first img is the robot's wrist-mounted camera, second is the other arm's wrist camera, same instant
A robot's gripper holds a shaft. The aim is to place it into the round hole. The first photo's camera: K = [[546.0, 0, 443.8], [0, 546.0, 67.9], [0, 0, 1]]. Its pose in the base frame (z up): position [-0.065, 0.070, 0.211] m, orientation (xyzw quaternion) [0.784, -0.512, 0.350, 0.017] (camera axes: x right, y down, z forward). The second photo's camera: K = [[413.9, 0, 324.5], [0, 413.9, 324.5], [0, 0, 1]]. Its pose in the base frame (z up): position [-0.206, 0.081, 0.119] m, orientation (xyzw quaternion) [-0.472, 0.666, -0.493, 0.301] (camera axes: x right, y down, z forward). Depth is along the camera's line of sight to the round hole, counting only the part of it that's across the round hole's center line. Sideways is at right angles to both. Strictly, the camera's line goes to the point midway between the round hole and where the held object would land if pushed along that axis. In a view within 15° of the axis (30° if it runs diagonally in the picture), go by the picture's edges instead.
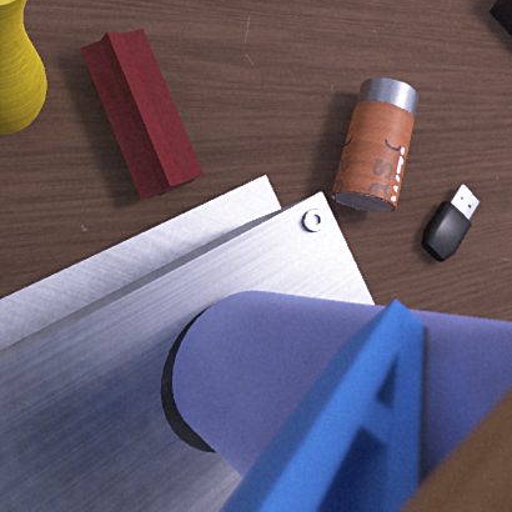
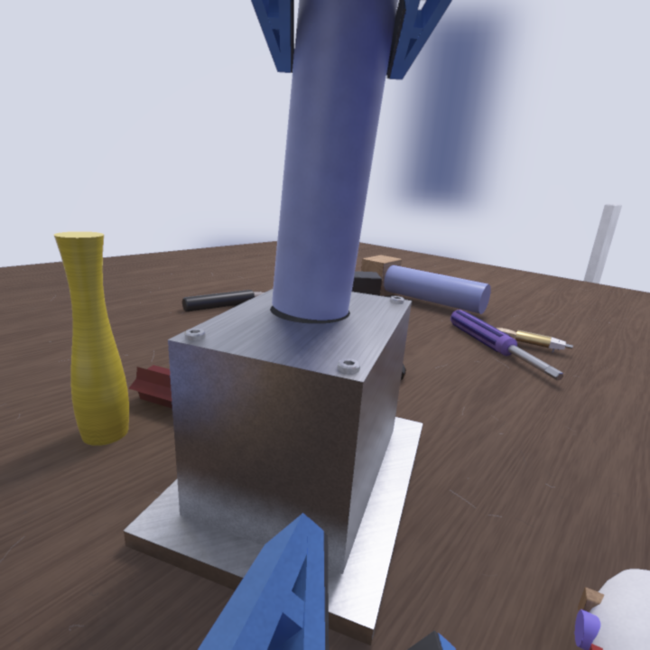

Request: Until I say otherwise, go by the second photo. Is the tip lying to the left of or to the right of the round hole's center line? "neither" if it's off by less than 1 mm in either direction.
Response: neither

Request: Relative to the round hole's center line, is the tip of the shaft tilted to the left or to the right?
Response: Left

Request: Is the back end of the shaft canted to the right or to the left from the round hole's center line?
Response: Right

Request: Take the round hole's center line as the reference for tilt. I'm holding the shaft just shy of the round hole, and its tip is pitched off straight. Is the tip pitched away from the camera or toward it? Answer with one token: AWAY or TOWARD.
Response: AWAY

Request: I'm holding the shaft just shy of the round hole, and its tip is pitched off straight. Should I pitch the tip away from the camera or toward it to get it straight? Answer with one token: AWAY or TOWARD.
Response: TOWARD

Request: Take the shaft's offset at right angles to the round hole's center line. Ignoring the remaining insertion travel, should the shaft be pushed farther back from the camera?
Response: No.

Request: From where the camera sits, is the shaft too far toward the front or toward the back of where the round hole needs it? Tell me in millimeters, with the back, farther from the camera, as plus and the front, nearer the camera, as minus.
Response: +2.0 mm
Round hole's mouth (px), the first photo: (237, 370)
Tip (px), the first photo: (244, 361)
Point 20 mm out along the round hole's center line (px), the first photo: (266, 378)
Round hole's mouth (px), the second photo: (310, 310)
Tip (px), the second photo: (310, 305)
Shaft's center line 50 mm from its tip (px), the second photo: (327, 167)
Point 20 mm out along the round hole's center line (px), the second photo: (313, 257)
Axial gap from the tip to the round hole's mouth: 1.2 mm
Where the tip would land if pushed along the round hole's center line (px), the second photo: (310, 308)
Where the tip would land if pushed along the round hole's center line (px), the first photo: (243, 361)

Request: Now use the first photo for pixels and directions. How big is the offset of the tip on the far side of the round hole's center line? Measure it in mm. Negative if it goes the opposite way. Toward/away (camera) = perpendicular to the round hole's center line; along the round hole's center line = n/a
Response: 0.7

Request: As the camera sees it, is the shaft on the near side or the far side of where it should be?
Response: the far side

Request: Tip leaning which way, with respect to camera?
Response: Toward the camera.

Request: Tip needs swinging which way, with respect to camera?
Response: Away from the camera.

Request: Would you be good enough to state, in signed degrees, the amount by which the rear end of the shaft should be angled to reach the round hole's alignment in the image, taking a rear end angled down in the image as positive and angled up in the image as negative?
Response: -2.9°

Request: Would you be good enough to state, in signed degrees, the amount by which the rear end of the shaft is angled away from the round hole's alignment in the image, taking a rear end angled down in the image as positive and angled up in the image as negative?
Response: +2.9°
